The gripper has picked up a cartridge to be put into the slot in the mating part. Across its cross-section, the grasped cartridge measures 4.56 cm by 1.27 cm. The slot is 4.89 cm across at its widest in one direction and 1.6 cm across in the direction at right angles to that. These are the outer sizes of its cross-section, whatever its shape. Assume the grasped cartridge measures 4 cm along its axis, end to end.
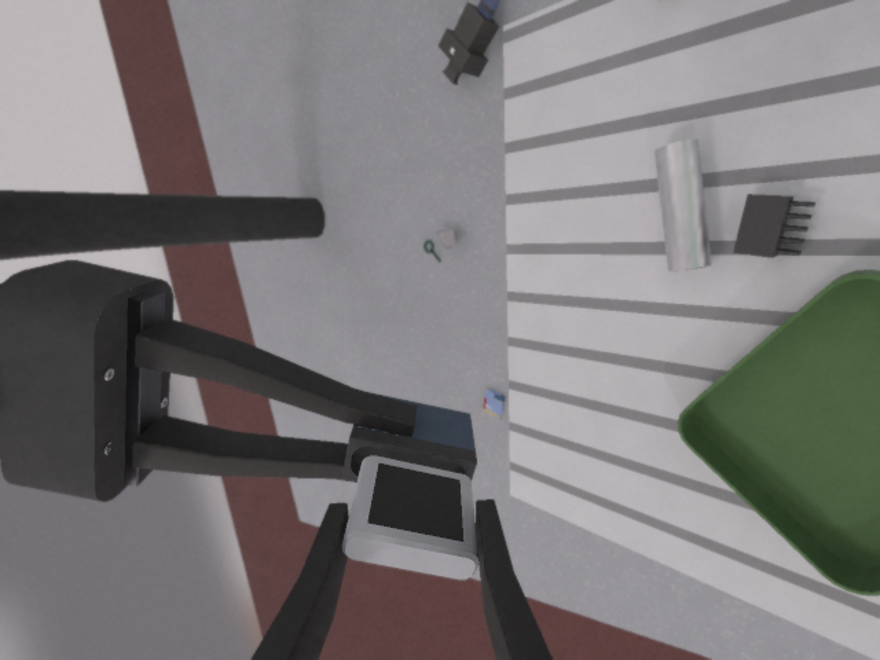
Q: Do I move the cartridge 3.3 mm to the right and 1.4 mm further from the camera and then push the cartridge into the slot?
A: No. That move goes the wrong way. Tilt the cartridge's rear end 3 deg nearer to the camera, pivoting on its leading end. Move the cartridge 3.3 mm to the left and 1.4 mm further from the camera. Then push it straight in.
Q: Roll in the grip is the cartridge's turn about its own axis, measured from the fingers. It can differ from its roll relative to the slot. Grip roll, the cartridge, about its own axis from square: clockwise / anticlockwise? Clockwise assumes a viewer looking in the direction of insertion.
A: clockwise
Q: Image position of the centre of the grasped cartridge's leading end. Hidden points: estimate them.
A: (416, 475)
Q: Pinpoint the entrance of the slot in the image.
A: (408, 471)
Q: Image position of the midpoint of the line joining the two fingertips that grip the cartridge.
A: (412, 521)
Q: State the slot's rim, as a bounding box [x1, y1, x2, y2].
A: [350, 446, 466, 494]
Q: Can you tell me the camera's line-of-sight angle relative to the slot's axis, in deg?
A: 37 deg
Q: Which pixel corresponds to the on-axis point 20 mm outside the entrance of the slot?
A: (405, 504)
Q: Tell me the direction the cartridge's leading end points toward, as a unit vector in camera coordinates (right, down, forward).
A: [0.00, -0.38, 0.92]
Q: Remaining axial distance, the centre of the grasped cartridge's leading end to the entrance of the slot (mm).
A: 4.2 mm
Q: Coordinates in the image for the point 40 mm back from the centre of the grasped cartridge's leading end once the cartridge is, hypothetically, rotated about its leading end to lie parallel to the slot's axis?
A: (411, 552)
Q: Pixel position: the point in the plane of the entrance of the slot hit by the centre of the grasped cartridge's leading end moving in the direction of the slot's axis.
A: (416, 468)
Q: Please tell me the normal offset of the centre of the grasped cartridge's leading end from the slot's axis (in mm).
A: 3.6 mm
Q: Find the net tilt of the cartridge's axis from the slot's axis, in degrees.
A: 3 deg
